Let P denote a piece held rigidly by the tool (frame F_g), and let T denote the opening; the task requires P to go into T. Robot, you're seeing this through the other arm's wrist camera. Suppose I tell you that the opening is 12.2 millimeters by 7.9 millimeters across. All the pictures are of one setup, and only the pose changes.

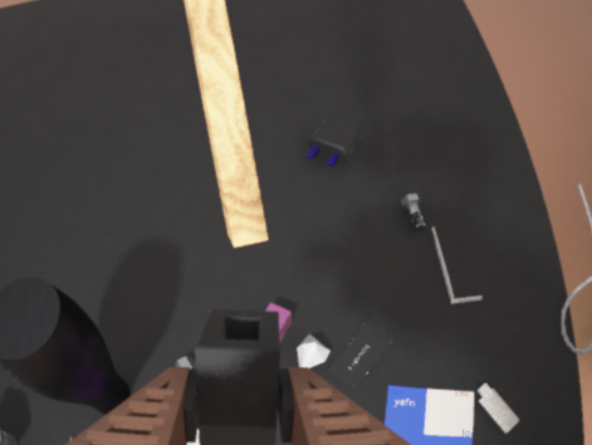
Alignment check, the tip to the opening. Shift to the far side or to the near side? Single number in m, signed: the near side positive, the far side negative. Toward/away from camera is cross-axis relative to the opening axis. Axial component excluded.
0.0012

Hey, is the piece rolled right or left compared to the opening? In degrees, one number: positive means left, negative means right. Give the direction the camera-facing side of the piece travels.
-11

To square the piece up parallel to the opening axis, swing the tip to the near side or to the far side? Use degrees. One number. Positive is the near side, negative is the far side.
3

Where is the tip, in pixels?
(246, 236)

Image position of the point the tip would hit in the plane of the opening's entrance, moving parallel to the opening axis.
(246, 325)

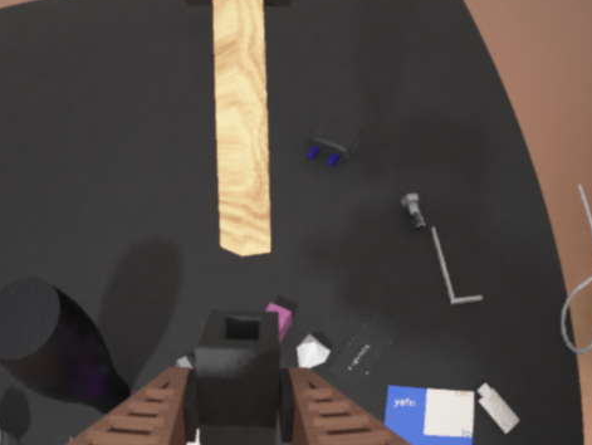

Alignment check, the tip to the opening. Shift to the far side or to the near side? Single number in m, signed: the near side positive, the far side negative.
0.0072

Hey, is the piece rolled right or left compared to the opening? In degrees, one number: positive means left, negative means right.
-30

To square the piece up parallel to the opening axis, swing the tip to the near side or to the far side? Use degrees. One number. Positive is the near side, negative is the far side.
-1

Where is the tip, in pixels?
(244, 248)

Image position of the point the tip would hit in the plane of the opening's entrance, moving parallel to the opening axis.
(244, 314)

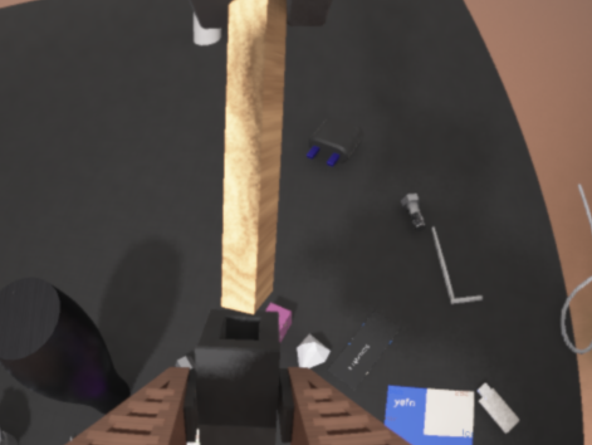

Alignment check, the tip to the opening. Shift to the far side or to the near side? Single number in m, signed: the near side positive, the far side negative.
-0.0019

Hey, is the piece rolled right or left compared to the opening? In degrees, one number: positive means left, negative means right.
19

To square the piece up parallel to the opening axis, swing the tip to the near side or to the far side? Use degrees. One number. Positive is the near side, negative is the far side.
8

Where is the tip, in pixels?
(248, 298)

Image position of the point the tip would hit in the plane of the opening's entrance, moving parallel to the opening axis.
(247, 331)

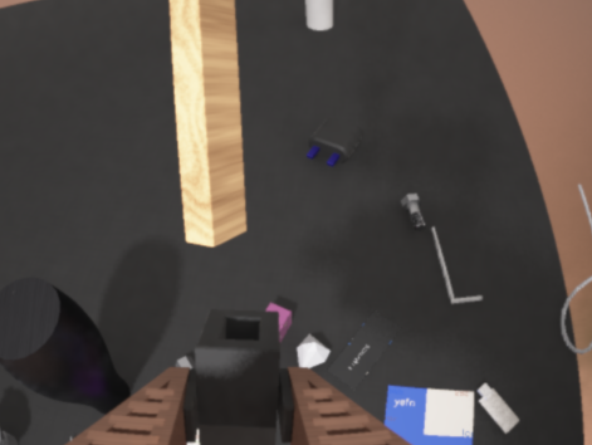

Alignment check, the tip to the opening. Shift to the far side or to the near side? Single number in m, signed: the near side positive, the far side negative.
-0.0014

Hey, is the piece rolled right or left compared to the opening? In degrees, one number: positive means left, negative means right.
30

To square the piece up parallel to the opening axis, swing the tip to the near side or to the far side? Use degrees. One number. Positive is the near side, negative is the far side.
6

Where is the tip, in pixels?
(217, 235)

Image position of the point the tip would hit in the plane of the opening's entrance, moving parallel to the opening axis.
(217, 329)

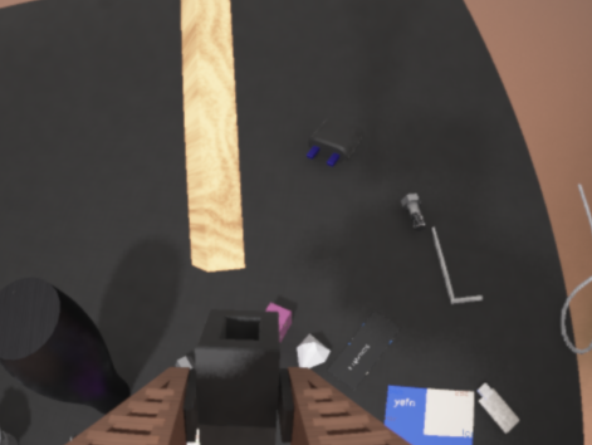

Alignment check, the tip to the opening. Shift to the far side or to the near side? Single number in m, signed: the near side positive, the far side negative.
-0.0085

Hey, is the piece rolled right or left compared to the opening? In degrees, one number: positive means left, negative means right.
-24

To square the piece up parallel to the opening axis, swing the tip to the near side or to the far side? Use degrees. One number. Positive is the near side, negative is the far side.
-8

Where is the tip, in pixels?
(216, 265)

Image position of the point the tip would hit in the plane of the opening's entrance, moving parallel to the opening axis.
(217, 344)

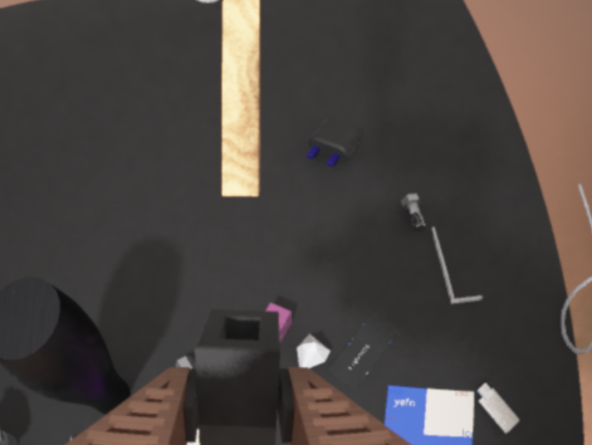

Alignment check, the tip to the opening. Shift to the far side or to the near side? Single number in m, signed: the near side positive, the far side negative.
0.0000

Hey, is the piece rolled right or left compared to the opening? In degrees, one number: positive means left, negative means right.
0

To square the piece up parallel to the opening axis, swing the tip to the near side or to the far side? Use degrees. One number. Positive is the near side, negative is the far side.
0

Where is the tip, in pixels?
(241, 192)

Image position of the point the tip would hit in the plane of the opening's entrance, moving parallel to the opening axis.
(241, 327)
